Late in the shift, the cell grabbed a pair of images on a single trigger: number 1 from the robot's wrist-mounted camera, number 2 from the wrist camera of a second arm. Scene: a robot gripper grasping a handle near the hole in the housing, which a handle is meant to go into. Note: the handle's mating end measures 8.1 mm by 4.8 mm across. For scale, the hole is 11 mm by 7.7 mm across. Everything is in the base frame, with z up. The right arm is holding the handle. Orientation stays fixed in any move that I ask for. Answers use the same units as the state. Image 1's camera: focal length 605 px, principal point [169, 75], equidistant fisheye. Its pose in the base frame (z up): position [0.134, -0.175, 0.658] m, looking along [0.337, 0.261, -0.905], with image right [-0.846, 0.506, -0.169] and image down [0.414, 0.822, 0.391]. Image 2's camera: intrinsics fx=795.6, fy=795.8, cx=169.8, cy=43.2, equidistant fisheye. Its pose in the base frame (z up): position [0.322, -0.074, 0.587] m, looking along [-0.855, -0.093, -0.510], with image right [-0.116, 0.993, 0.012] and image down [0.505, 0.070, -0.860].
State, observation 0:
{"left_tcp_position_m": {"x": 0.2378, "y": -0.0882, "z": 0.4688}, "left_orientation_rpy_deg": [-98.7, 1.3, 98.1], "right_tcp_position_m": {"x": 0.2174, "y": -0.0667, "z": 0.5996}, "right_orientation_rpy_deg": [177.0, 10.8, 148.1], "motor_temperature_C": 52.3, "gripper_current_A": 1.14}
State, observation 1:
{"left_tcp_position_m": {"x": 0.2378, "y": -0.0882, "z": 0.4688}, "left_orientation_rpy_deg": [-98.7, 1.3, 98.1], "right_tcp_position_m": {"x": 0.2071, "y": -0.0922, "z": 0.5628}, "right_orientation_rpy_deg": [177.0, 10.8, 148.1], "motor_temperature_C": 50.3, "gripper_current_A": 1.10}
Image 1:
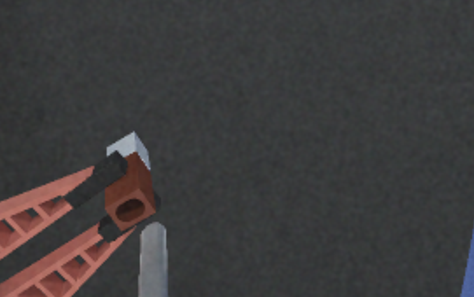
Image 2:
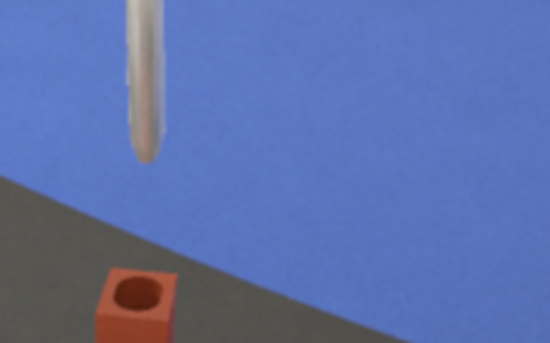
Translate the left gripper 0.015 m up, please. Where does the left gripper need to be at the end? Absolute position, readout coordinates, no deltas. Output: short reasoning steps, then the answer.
Now at {"x": 0.2378, "y": -0.0882, "z": 0.4688}
Move by {"x": 0.0000, "y": 0.0000, "z": 0.0150}
x: 0.2378 + 0.0000 = 0.2378
y: -0.0882 + 0.0000 = -0.0882
z: 0.4688 + 0.0150 = 0.4838
So: {"x": 0.2378, "y": -0.0882, "z": 0.4838}
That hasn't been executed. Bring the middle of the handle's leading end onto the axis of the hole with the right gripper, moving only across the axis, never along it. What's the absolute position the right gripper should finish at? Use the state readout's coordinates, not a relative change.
{"x": 0.2151, "y": -0.0920, "z": 0.5652}
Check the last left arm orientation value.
[-98.7, 1.3, 98.1]
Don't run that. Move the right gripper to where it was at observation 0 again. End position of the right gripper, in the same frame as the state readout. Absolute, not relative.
{"x": 0.2174, "y": -0.0667, "z": 0.5996}
